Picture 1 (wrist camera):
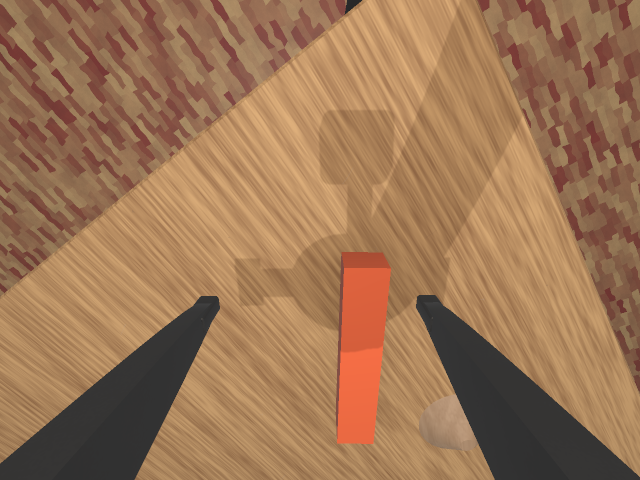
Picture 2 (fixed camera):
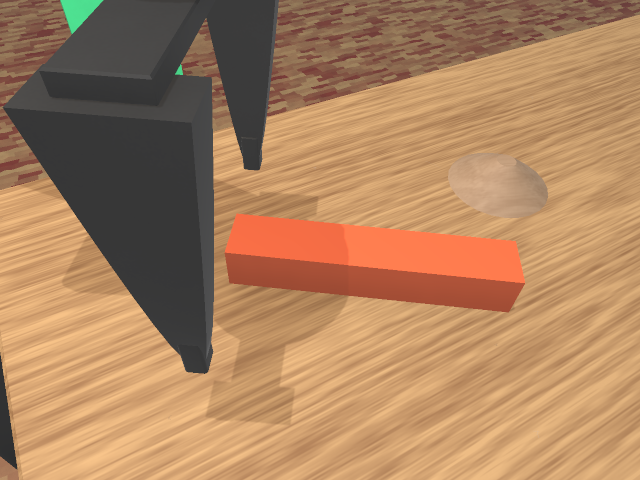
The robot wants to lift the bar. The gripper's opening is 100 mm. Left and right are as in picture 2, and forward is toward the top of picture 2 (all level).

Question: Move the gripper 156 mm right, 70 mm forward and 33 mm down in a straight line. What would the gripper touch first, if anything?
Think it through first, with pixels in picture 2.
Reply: Path of the gripper's tip: (231, 245) to (521, 199)
Height above the table: 47 mm to 15 mm
After 133 mm, a finger hits the bar at (486, 279).
Answer: The bar
